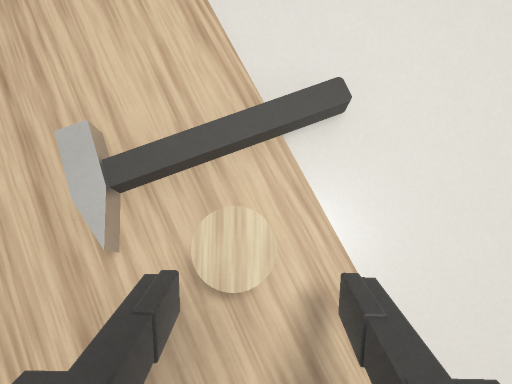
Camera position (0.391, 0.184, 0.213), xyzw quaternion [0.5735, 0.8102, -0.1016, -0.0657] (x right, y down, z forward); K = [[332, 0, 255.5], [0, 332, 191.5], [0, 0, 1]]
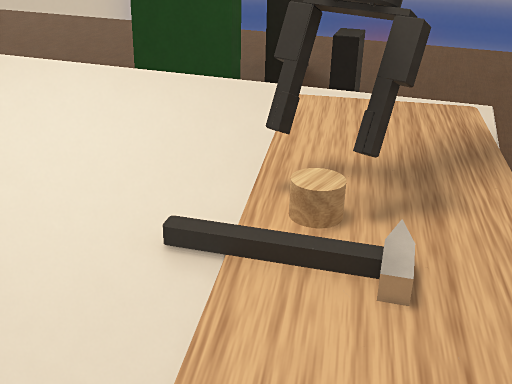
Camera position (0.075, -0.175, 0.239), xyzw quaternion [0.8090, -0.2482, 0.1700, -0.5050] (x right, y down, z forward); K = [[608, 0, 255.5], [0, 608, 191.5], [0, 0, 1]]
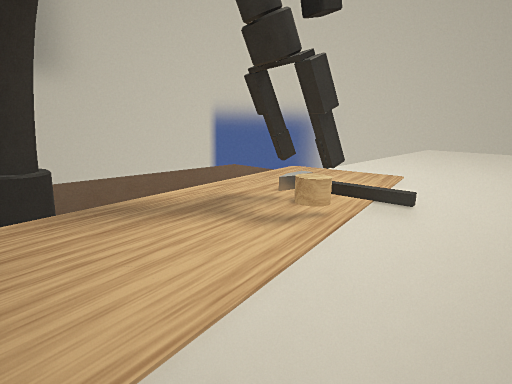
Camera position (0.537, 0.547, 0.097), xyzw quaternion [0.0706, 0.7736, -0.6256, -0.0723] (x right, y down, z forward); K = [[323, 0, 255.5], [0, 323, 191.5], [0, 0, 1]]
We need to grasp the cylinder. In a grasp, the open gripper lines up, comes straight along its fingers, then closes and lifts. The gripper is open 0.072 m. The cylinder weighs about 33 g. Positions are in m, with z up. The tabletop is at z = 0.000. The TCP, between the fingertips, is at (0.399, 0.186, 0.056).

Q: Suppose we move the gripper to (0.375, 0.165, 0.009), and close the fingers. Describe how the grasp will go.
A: It's held firmly, and lifts cleanly.

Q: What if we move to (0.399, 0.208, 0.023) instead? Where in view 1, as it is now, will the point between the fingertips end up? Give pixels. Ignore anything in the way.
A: (297, 303)

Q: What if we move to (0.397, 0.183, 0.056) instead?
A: (253, 287)
